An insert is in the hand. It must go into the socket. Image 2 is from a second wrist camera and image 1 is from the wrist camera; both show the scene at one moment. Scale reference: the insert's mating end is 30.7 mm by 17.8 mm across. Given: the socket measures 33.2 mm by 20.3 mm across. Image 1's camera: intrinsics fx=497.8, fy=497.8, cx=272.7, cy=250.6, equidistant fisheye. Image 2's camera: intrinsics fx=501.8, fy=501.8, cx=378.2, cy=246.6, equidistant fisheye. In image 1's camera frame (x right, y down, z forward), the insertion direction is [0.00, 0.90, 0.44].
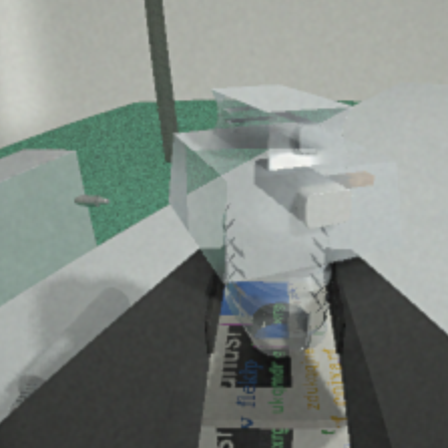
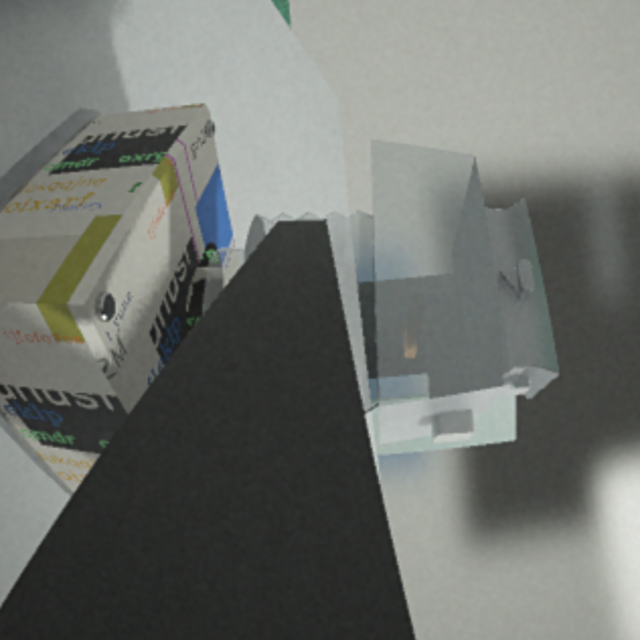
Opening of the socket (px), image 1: (281, 327)
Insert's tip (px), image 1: (273, 329)
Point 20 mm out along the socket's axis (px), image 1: (281, 277)
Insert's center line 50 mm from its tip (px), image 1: (273, 185)
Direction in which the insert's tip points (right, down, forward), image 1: [0.00, 0.90, 0.44]
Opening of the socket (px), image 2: (207, 296)
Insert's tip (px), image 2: (214, 309)
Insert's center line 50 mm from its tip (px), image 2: (423, 304)
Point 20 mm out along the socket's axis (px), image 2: (282, 295)
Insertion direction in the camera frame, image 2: [-1.00, 0.03, -0.02]
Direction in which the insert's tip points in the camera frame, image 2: [-1.00, 0.03, -0.02]
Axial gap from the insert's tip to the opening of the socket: 4.5 mm
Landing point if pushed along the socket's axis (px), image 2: (197, 309)
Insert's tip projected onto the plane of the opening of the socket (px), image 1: (273, 340)

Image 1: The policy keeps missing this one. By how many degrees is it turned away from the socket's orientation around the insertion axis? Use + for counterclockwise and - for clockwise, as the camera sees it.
24°

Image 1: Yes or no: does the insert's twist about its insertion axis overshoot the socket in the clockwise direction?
No

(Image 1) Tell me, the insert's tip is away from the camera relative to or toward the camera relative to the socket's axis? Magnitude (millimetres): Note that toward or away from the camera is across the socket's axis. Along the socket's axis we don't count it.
Toward, 7.8 mm

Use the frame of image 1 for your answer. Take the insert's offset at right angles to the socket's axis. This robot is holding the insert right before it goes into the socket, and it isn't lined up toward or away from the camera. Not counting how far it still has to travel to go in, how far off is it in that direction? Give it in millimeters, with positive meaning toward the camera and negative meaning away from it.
+7.8 mm

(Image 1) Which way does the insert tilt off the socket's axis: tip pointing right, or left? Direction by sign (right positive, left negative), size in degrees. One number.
0

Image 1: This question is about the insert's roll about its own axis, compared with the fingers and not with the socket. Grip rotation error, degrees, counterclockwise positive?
+24°

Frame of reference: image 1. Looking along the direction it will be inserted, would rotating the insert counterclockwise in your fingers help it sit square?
No

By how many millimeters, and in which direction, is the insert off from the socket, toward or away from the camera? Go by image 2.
7.6 mm toward the camera

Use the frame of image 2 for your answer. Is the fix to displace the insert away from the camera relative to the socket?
Yes

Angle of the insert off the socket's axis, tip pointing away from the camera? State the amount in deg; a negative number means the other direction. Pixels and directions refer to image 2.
0
